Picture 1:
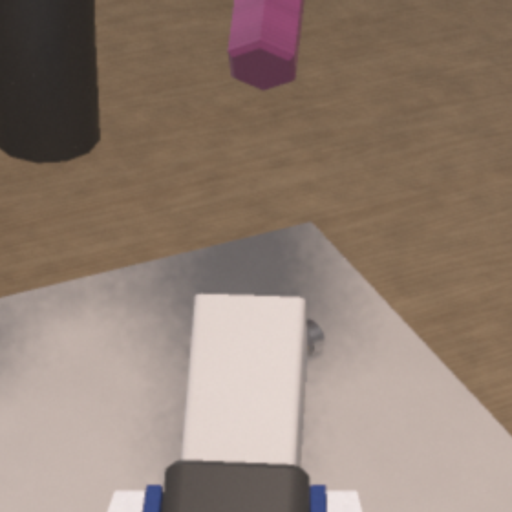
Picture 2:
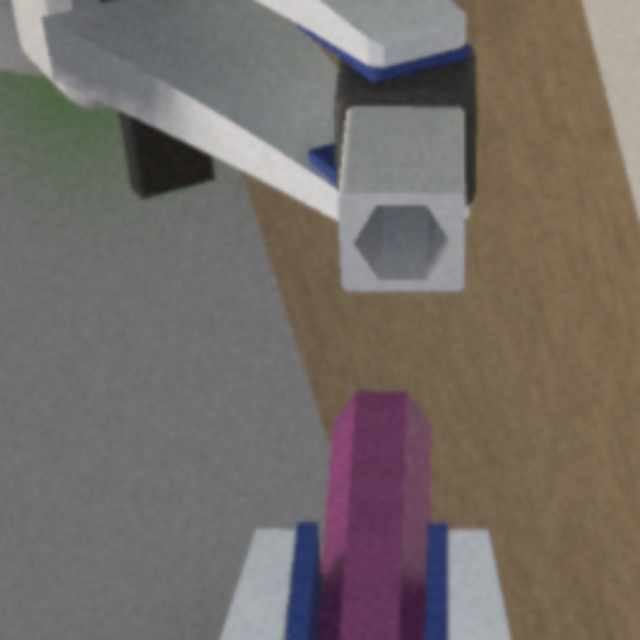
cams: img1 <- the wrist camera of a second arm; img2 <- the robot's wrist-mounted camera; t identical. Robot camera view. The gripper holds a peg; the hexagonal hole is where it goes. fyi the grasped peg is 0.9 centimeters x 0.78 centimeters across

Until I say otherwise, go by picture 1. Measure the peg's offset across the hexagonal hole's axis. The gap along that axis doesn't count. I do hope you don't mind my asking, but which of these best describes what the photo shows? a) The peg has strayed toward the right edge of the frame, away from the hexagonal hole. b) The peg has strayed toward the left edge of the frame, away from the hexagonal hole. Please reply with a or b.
b
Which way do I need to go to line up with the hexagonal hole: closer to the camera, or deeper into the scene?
Deeper into the scene.
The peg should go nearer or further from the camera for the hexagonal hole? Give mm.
Further, 1 mm.
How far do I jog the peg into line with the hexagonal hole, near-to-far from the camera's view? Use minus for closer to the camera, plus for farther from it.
+1 mm
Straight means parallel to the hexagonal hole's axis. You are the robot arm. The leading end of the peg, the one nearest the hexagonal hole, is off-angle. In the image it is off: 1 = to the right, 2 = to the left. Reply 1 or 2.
2
